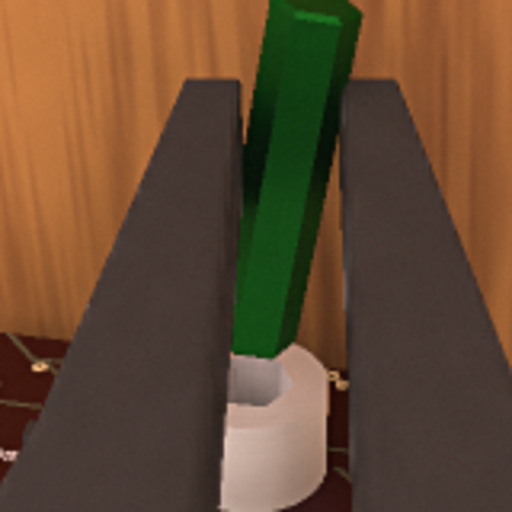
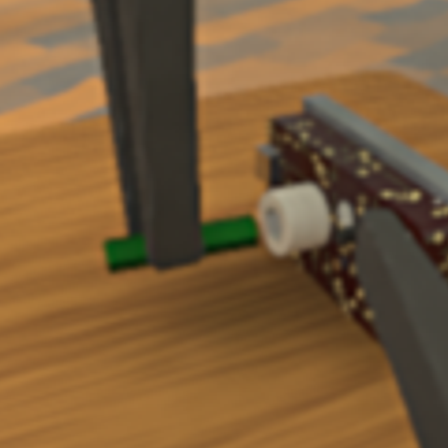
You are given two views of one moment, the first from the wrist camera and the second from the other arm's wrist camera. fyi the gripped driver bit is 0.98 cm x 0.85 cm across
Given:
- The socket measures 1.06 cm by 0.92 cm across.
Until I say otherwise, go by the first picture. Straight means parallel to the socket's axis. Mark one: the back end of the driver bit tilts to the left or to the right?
right
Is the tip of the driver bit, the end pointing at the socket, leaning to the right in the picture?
No
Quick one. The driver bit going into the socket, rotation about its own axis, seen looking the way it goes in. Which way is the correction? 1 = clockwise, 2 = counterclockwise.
1
